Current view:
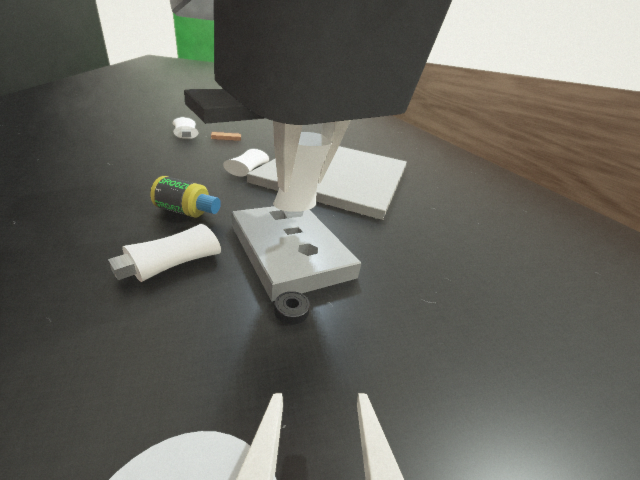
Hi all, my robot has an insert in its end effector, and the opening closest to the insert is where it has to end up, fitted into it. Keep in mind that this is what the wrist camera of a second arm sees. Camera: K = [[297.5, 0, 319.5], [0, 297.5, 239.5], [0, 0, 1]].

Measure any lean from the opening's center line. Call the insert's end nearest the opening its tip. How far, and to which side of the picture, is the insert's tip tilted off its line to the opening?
6° to the left

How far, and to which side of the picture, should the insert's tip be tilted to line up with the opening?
6° to the right

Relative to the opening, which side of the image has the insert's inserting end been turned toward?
Left

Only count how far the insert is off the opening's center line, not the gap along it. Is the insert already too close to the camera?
No

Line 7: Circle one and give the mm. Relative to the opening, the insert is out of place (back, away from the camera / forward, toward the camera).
Back, away from the camera, 3 mm

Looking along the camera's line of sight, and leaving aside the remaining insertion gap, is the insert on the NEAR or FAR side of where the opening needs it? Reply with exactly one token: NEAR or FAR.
FAR

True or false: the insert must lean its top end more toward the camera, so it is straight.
False

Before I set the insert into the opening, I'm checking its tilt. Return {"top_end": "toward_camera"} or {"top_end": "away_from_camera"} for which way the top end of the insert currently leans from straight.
{"top_end": "toward_camera"}

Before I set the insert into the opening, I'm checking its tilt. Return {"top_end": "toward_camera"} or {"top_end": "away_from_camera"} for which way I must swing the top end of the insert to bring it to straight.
{"top_end": "away_from_camera"}

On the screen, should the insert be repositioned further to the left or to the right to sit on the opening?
It should be repositioned further to the right.

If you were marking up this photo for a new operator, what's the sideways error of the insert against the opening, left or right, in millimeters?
Left, 1 mm

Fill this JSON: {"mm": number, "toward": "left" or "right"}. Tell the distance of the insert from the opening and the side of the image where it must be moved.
{"mm": 1, "toward": "right"}
